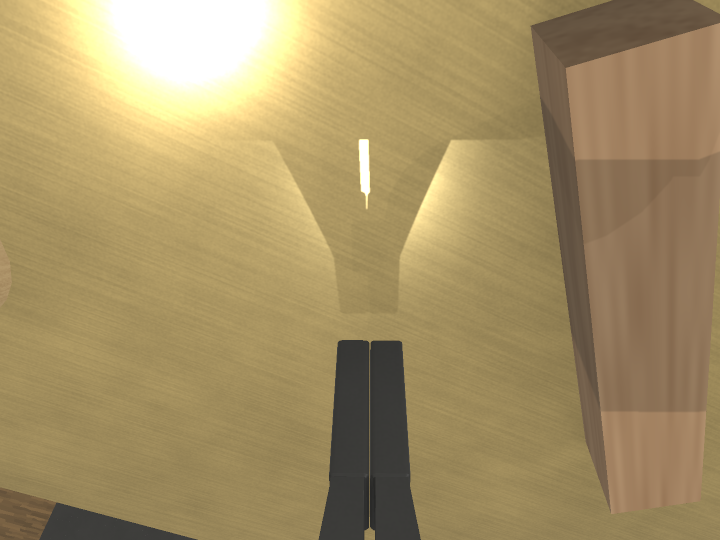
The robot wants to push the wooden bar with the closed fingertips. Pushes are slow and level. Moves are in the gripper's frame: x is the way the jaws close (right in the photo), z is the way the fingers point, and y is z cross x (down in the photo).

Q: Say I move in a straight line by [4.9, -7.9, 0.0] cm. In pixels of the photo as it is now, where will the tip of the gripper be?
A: [651, 54]

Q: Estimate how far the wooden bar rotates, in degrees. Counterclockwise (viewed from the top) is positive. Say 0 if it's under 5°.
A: -14

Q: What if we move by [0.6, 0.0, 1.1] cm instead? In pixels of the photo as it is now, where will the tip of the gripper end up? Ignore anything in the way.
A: [391, 338]

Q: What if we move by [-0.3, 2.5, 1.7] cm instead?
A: [358, 385]

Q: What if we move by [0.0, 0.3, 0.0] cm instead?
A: [369, 375]

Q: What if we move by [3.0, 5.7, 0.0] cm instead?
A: [465, 495]
